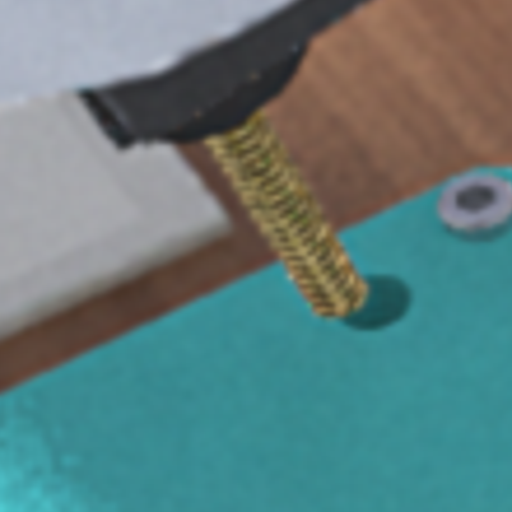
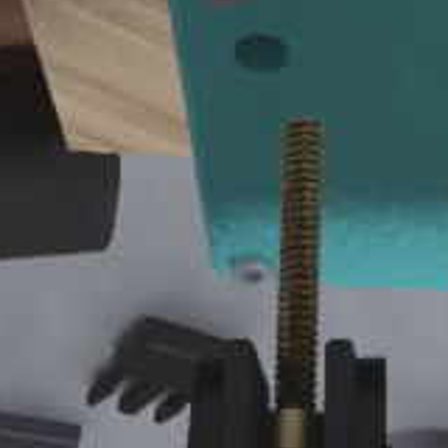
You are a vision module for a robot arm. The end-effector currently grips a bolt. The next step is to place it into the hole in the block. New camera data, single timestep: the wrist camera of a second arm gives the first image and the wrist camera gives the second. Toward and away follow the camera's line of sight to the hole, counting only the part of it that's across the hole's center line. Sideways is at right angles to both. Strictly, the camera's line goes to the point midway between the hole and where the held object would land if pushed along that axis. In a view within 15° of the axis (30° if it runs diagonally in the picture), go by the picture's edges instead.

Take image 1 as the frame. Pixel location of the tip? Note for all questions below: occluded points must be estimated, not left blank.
[338, 297]
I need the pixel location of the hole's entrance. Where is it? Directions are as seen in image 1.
[373, 301]
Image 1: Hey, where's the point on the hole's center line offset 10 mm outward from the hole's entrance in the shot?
[336, 197]
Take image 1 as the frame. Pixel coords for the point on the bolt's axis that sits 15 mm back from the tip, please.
[247, 147]
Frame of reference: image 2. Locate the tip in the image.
[303, 126]
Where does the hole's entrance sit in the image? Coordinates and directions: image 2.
[261, 54]
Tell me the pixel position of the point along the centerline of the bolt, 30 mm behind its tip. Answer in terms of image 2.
[294, 424]
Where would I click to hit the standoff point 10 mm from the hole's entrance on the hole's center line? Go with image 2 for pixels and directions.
[255, 137]
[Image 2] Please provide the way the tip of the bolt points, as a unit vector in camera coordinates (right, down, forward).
[0.00, -0.95, 0.30]
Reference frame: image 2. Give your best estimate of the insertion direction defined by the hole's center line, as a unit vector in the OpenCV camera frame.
[0.01, -0.90, 0.44]
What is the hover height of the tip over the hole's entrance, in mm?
5.9 mm
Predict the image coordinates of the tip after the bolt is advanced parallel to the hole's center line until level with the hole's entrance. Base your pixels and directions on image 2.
[305, 77]
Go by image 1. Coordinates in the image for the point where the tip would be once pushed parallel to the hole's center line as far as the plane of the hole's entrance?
[360, 357]
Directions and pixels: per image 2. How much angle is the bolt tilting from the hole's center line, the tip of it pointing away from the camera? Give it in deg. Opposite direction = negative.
-8
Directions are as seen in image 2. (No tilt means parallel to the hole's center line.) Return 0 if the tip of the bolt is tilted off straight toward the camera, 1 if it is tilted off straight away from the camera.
0
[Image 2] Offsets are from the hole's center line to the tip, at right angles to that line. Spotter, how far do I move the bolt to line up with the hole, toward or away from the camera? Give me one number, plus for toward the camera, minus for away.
+2.8 mm
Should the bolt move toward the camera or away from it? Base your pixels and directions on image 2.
toward
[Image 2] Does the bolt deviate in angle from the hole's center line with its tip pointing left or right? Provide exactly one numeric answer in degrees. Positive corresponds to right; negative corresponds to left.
-1
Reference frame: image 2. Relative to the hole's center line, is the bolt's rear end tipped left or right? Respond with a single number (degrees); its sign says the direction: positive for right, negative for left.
1
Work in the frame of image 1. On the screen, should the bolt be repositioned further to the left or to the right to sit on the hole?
It should be repositioned further to the right.
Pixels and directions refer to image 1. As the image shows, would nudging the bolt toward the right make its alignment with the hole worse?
No
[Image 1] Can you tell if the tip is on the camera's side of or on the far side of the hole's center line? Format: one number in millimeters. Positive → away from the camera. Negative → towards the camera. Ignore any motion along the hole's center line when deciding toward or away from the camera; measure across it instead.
-4.8
